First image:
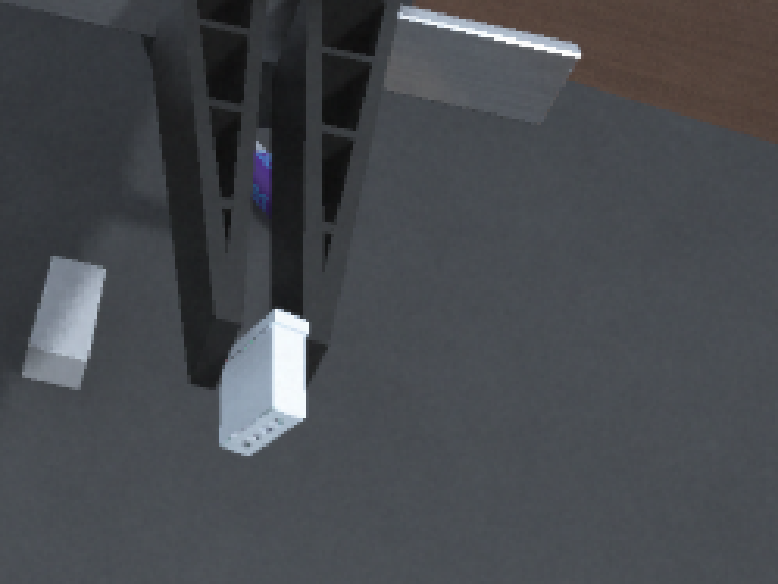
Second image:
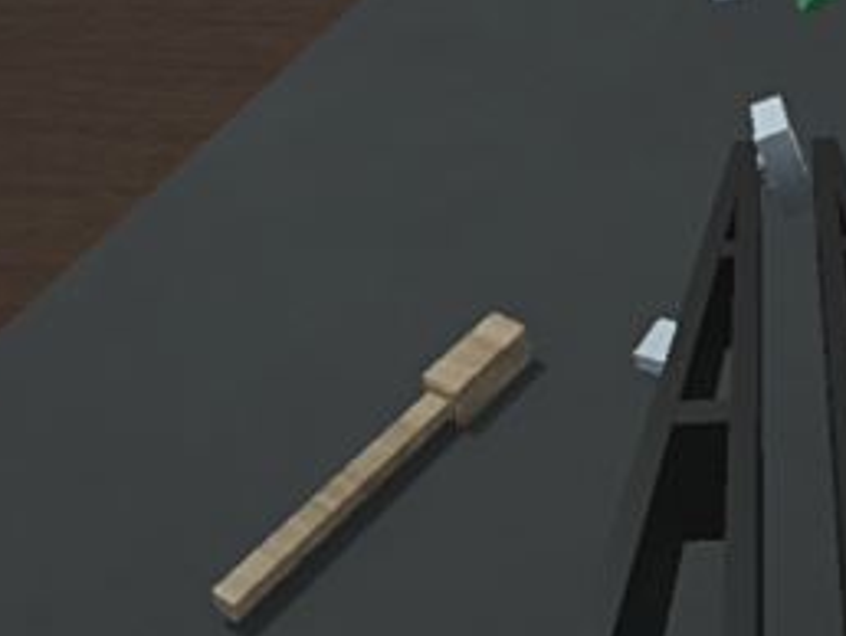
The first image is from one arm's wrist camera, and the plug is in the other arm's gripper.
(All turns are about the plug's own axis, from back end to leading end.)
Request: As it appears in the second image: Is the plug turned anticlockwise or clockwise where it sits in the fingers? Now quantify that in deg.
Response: anticlockwise, 17°
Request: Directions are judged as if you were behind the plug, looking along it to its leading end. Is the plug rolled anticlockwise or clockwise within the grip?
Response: anticlockwise
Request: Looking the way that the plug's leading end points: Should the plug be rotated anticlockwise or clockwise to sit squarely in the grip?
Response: clockwise
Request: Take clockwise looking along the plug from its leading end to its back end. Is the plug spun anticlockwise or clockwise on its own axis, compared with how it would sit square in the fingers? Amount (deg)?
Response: clockwise, 17°
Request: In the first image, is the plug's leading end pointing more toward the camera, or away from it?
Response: toward
